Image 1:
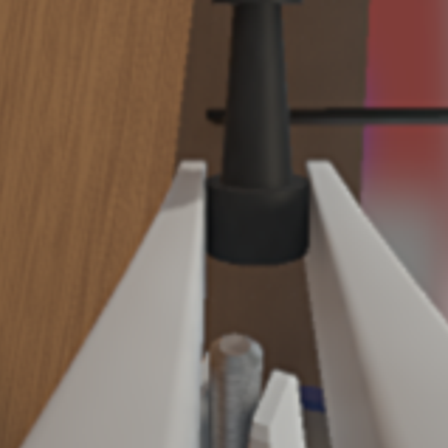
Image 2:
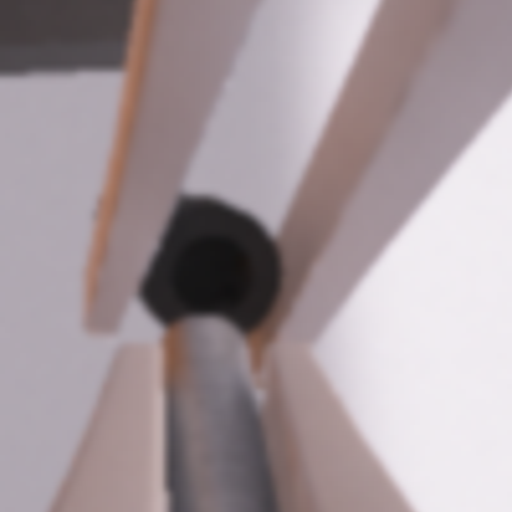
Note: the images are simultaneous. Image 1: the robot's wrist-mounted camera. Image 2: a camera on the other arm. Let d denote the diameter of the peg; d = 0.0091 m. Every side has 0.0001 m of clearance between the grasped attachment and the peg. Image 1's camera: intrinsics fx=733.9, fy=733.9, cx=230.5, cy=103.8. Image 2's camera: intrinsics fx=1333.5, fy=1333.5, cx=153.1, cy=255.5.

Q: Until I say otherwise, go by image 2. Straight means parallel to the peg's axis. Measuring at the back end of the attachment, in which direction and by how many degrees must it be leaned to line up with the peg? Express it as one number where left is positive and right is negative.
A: -9.6°

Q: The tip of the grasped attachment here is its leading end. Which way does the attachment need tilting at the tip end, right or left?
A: Left

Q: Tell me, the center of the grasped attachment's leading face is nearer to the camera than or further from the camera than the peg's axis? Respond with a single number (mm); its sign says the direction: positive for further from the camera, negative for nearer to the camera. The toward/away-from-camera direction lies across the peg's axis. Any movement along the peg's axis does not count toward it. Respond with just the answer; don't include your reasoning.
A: 2.0

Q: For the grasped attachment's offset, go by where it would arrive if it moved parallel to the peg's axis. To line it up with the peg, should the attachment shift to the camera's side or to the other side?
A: the camera's side

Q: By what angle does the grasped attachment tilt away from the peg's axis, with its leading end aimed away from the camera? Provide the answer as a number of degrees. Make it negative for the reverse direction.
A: -16.3

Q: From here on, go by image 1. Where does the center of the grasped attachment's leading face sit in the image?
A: (256, 250)

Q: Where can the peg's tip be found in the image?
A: (235, 345)

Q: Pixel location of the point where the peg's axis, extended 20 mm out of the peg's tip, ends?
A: (236, 247)

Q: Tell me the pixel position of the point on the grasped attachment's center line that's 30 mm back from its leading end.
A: (256, 60)

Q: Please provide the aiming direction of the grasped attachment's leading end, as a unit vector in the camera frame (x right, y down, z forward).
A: [0.00, 0.99, 0.11]

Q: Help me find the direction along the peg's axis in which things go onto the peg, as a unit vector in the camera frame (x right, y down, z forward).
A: [-0.01, 0.91, 0.42]

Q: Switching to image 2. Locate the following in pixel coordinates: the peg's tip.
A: (200, 347)

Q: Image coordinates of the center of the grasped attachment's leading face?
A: (212, 275)

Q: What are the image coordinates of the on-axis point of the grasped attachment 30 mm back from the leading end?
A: (168, 241)

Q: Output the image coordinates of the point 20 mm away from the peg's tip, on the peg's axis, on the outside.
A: (188, 259)

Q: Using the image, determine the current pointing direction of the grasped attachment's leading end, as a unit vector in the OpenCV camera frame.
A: [0.16, 0.14, -0.98]

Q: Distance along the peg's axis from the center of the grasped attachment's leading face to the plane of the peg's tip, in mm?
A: 19.1 mm

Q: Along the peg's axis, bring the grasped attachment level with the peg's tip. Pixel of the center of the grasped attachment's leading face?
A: (227, 360)

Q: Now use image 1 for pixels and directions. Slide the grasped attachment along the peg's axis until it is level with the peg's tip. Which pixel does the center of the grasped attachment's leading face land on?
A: (253, 342)
